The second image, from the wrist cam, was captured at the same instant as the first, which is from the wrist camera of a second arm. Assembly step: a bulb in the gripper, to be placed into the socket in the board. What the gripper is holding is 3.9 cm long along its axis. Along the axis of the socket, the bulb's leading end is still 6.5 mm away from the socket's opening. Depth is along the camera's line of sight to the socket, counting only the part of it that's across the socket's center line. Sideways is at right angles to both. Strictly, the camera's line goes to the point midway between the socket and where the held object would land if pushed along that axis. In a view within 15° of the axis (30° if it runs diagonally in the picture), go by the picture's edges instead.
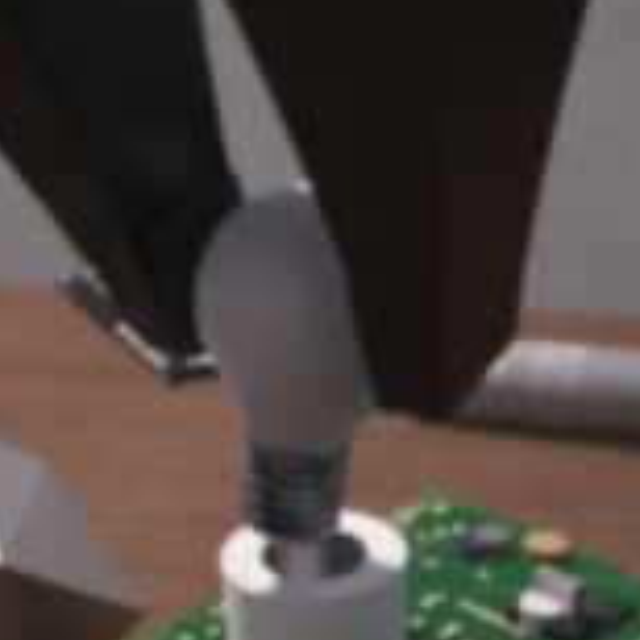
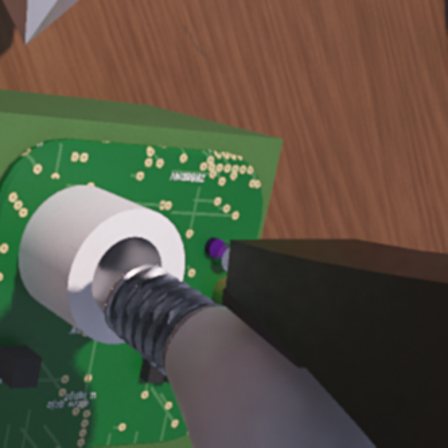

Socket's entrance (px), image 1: (314,553)
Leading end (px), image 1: (290,518)
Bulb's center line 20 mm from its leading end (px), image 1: (307,360)
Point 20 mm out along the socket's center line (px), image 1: (307,398)
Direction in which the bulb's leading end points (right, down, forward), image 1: [-0.15, 0.84, 0.52]
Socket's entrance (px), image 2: (127,277)
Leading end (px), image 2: (135,298)
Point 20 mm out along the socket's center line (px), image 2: (234,335)
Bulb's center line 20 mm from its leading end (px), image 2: (252,384)
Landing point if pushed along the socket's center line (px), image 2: (105,281)
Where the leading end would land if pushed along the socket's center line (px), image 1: (292,567)
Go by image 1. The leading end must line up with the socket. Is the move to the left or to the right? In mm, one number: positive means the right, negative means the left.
2.6
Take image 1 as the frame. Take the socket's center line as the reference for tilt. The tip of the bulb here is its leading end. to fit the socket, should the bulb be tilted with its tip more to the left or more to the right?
right
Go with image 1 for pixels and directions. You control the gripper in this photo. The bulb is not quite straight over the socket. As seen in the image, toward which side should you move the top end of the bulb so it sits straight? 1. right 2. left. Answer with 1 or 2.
2
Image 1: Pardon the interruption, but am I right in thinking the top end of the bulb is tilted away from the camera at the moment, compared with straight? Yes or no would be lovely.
No
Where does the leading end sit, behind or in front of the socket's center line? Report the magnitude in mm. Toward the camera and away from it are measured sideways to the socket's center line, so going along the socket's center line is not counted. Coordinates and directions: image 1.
3.2 mm in front
